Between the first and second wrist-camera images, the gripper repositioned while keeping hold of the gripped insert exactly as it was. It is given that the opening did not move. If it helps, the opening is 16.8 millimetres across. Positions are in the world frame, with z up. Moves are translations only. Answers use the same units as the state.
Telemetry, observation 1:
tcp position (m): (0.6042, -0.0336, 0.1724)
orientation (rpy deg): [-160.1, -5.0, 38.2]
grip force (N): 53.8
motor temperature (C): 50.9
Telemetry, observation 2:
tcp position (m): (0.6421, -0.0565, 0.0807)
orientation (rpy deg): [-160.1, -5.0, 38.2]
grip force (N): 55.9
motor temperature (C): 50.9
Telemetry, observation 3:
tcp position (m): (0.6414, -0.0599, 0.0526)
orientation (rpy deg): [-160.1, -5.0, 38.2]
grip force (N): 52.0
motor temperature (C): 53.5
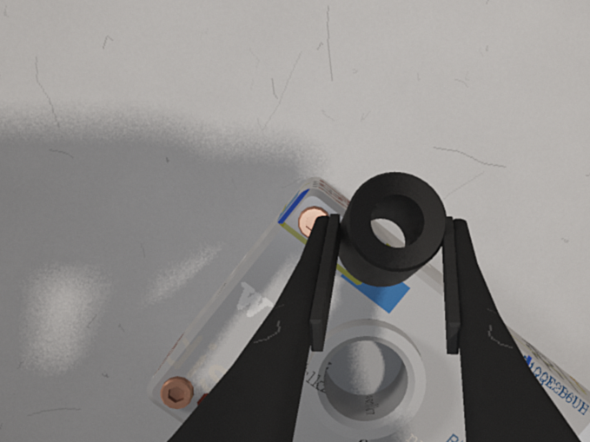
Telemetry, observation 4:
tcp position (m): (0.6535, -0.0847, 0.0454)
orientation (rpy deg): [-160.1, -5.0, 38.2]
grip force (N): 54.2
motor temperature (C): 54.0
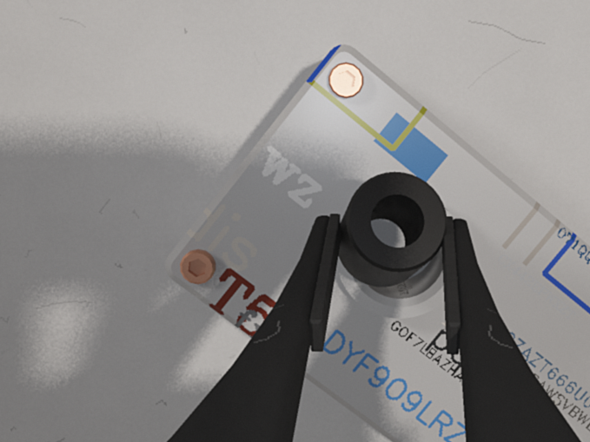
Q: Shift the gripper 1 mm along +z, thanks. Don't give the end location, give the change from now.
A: (0.0000, 0.0000, 0.0010)

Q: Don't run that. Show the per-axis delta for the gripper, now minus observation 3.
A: (0.0121, -0.0248, -0.0072)
